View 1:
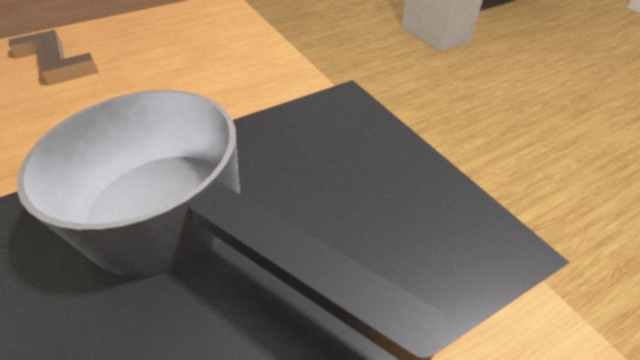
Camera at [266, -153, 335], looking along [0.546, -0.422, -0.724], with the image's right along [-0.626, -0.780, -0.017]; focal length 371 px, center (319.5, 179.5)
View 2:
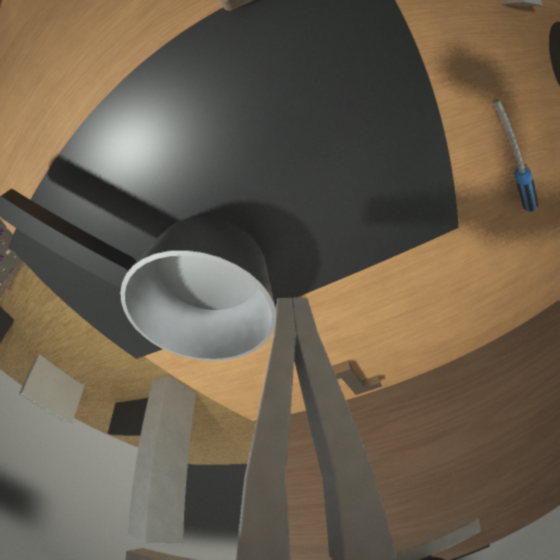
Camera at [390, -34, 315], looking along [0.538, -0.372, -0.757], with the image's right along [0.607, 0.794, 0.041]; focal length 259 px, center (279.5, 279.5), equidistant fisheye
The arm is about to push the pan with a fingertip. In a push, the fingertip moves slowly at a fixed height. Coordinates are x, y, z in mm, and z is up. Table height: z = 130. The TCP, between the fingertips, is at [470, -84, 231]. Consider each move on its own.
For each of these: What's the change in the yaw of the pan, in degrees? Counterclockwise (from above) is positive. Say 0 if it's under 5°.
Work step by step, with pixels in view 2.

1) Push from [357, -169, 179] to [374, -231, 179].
Center of mass: [192, 281]
Path: [83, 215] to [73, 274]
Looking along the push, its line passes 98 mm right of the center of mass.
Pushing on the right turns it counterclockwise.
Answer: 28

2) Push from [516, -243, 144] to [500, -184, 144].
Center of mass: [192, 281]
Path: [194, 335] to [218, 305]
Looking along the push, its line passes 35 mm right of the center of mass.
Pushing on the right turns it counterclockwise.
Answer: 24
